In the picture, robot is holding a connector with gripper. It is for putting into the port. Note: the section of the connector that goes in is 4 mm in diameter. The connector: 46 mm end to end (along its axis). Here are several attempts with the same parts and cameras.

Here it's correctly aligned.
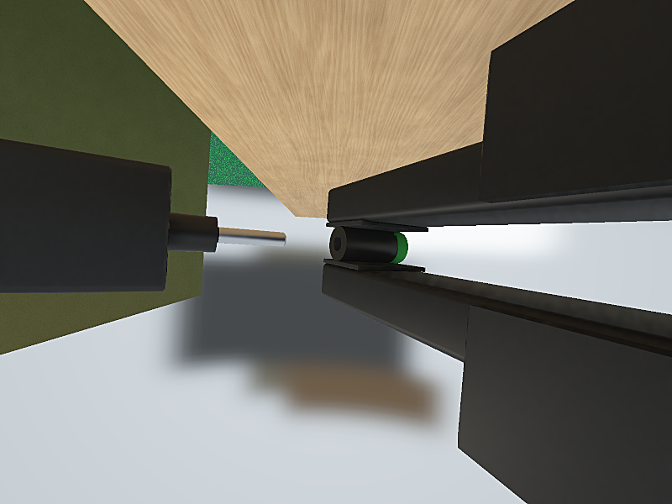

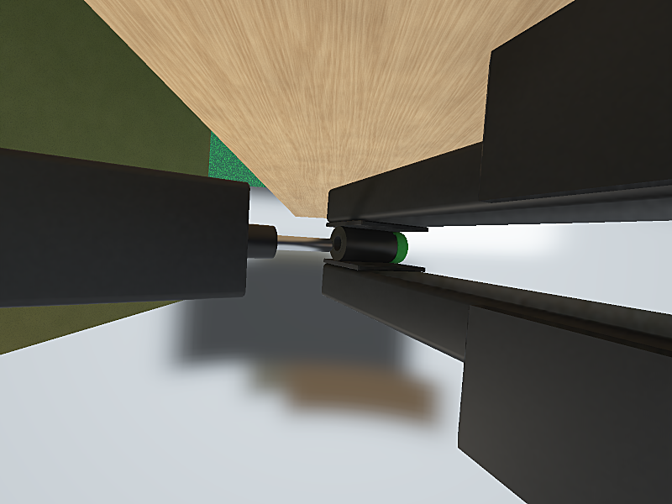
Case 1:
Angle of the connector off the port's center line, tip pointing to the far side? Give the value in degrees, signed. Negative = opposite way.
2
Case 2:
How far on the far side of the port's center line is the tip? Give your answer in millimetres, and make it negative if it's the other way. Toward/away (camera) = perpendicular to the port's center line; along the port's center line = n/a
-1.1
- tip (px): (330, 245)
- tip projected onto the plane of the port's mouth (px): (339, 246)

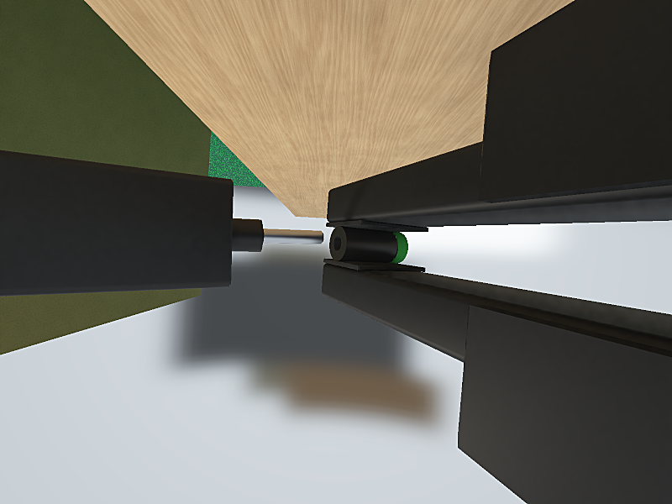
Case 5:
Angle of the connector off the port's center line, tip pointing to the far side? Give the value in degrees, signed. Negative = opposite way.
-6
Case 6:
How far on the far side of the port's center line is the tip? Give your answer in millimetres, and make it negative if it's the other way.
0.4
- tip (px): (322, 237)
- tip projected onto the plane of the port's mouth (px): (337, 238)

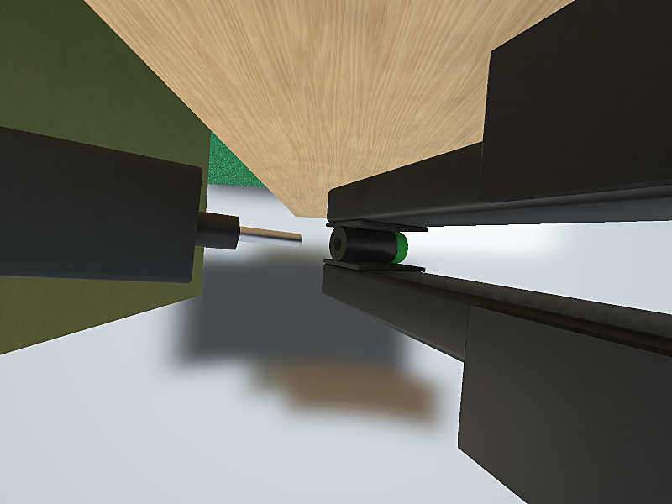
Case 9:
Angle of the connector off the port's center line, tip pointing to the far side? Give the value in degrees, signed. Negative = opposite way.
-1
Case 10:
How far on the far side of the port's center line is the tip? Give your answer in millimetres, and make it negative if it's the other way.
1.3
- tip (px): (300, 240)
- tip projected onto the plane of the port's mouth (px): (335, 243)

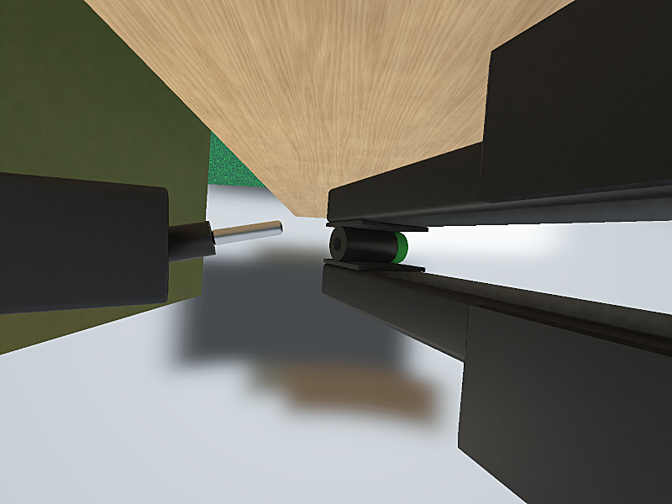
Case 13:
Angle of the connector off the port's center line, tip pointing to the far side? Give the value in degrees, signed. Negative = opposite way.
-9
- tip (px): (281, 227)
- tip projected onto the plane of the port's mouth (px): (338, 232)
